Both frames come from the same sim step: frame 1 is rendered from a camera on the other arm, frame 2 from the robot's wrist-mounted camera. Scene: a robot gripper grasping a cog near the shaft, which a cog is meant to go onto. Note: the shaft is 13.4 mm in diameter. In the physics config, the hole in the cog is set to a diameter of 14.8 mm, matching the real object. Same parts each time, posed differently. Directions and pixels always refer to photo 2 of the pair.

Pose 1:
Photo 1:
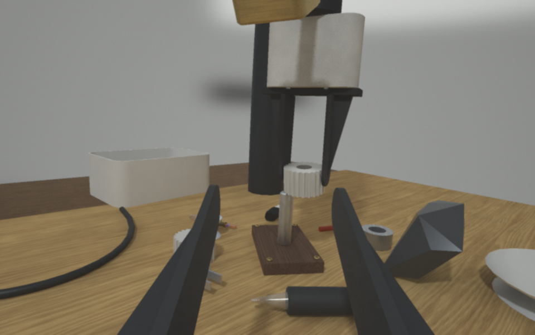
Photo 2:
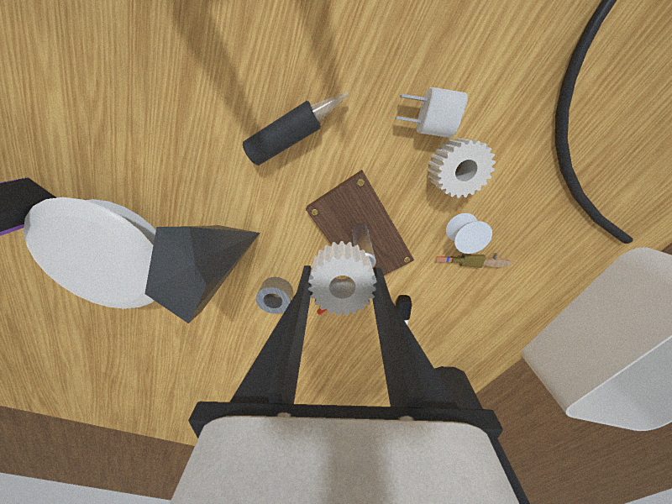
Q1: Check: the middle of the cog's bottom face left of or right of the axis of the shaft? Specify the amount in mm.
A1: left, 16.1 mm

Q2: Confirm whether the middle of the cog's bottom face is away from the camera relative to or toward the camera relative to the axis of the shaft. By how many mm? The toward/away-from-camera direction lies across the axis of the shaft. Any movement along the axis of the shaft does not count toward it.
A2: away, 0.7 mm

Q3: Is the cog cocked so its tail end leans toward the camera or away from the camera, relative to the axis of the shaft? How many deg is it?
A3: toward, 7°

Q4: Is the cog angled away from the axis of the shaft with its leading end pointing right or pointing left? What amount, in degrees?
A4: left, 2°

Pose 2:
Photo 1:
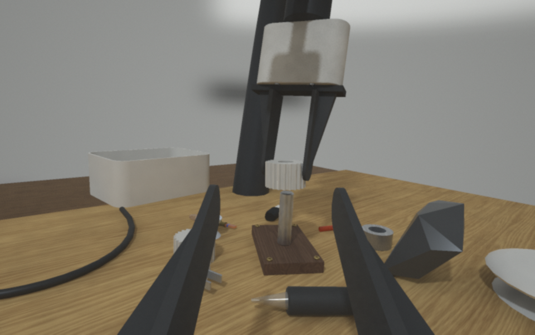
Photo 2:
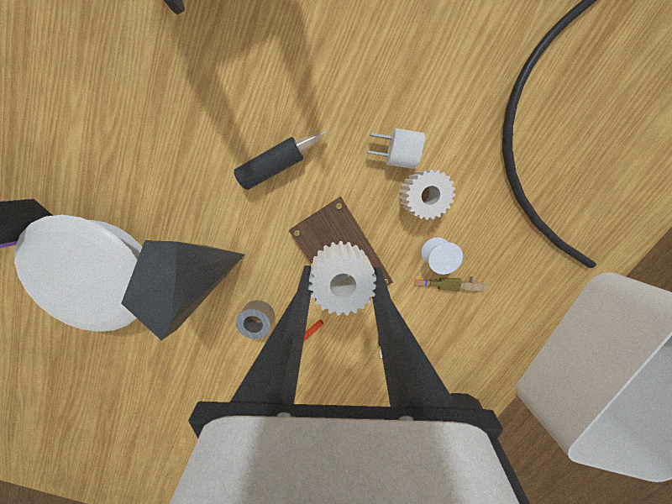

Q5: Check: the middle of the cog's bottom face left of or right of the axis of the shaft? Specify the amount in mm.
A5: right, 0.2 mm

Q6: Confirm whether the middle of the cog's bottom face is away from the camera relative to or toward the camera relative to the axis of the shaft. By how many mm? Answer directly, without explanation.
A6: toward, 6.0 mm

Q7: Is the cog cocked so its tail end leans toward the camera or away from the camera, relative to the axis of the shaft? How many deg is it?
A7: away, 1°

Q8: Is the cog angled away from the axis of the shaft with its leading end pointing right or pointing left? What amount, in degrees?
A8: left, 3°

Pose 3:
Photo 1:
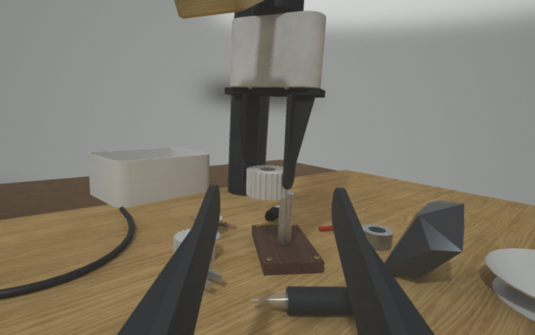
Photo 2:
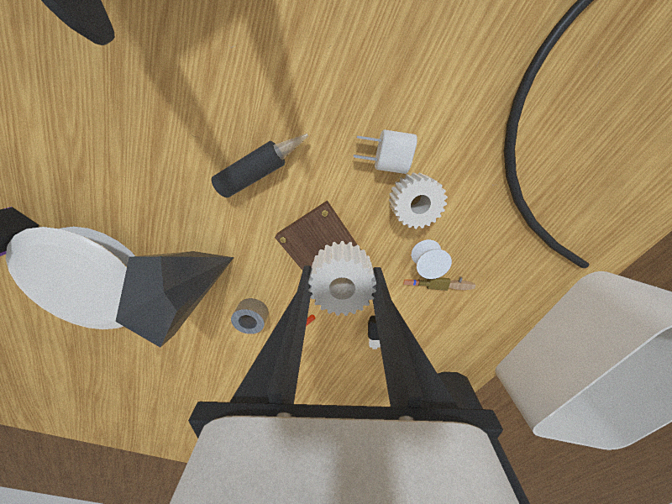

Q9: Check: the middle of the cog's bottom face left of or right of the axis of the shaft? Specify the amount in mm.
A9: right, 11.3 mm

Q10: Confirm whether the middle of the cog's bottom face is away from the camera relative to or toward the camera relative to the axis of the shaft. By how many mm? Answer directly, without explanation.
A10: toward, 21.2 mm

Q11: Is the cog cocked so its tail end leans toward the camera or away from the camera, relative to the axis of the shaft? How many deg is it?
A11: toward, 3°

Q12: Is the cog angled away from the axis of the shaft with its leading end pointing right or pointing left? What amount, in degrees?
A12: 0°
